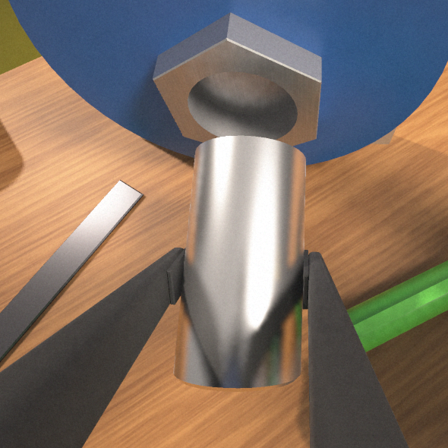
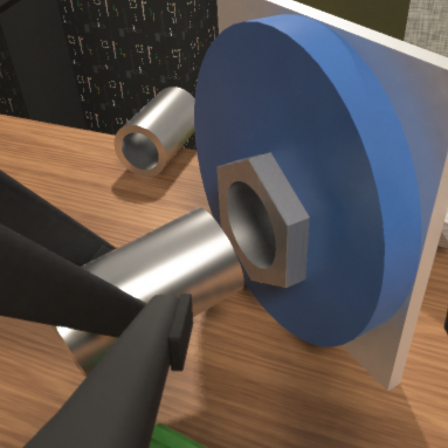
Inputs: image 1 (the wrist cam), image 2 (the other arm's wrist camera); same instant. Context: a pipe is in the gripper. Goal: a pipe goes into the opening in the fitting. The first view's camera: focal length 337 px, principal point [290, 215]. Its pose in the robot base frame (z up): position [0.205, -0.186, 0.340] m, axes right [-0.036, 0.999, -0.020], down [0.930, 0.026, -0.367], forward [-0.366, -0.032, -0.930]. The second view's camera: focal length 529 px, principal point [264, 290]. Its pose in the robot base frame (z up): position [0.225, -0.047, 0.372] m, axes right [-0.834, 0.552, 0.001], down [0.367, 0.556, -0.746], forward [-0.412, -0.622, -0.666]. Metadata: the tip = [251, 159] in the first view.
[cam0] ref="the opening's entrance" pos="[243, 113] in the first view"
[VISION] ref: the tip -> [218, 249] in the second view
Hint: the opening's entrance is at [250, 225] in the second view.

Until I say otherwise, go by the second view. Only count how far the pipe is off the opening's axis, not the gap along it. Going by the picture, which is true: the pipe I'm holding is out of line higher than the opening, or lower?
lower
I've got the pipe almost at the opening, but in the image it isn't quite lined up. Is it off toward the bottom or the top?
bottom
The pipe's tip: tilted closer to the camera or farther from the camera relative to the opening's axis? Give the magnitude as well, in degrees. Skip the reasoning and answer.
6 degrees closer
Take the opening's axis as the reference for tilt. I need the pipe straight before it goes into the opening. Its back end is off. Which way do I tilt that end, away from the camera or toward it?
Toward the camera.
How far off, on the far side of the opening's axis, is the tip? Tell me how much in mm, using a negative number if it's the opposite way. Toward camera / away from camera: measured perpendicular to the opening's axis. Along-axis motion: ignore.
-1.4
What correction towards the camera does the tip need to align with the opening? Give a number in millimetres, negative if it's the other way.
-1.4
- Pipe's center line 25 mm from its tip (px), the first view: [247, 229]
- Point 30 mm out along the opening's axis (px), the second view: [187, 249]
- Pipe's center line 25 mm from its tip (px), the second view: [166, 277]
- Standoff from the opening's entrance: 18.0 mm
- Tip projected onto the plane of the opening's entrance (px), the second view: [255, 235]
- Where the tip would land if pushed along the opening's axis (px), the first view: [255, 117]
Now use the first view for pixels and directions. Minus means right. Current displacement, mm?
-4.5 mm
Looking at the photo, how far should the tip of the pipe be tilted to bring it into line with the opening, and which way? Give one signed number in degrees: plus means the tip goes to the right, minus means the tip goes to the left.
2°
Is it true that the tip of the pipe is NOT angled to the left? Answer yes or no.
no
